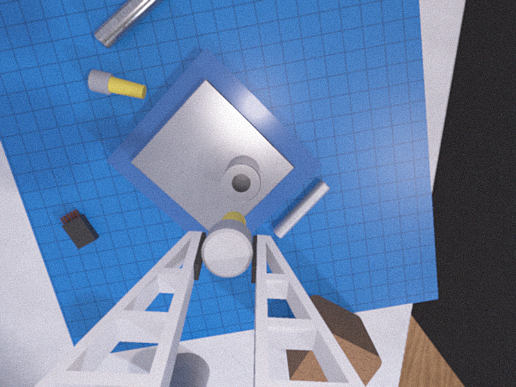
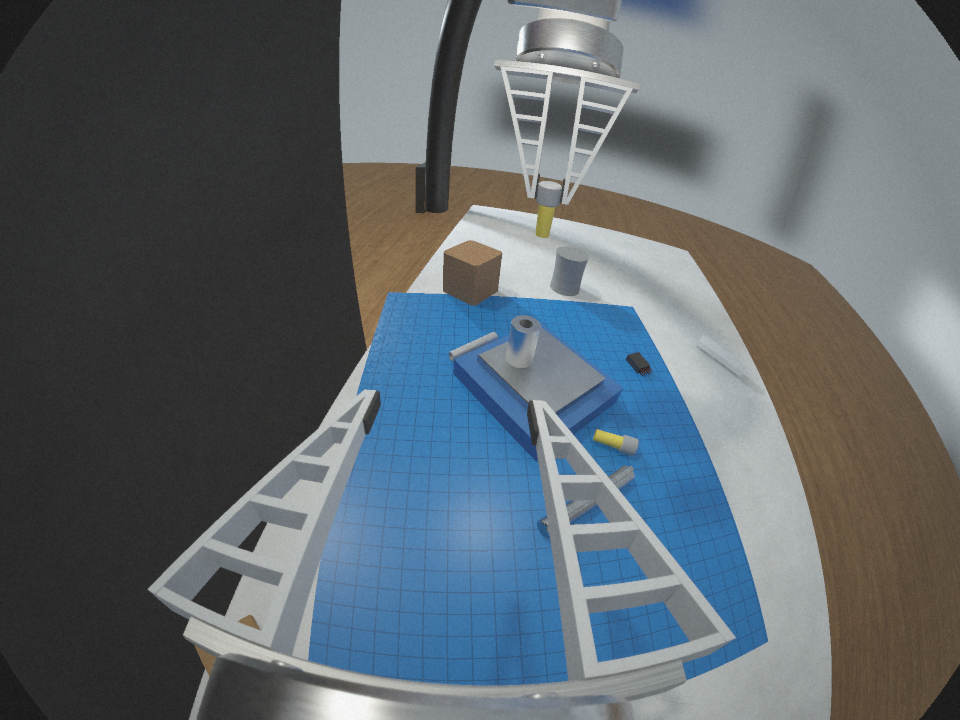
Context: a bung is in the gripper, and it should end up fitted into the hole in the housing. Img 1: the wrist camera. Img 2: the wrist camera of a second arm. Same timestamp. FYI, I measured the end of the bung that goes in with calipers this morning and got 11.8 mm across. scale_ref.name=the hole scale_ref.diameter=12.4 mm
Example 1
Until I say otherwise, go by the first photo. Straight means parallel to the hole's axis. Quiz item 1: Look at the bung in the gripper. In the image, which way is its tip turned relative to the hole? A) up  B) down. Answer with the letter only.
B
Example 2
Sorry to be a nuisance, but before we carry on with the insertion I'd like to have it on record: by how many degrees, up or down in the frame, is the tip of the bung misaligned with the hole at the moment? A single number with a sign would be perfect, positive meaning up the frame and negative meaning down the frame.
-4°
